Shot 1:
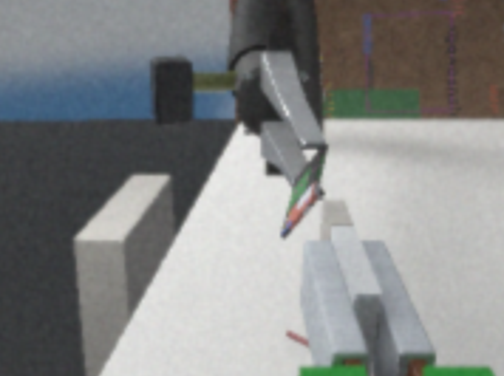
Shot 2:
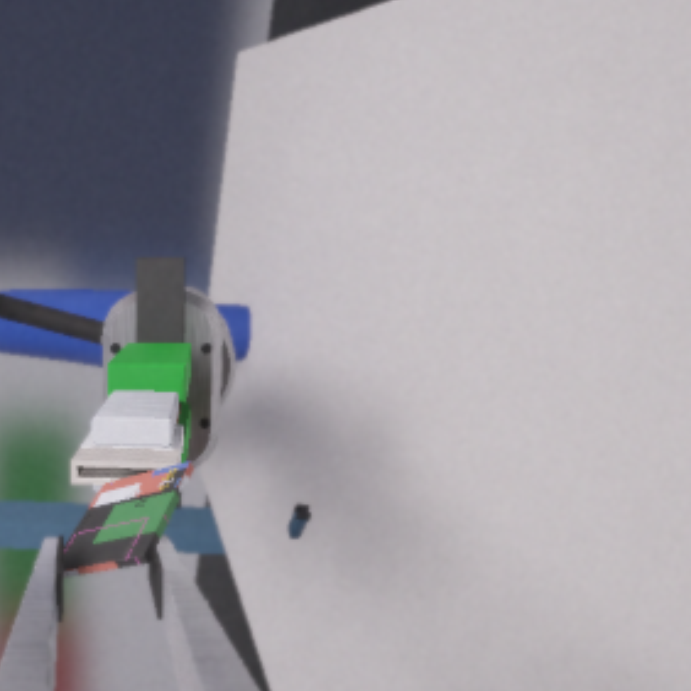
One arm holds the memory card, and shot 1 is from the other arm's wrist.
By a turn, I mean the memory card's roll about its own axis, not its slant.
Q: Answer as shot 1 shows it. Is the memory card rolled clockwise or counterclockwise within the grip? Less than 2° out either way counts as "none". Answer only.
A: clockwise
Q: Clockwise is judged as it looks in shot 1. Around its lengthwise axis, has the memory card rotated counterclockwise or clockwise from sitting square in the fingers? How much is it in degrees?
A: 31° clockwise
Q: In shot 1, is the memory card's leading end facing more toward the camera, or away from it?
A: toward
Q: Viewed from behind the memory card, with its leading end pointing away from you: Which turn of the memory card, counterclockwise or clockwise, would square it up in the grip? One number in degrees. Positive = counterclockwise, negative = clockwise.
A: -31
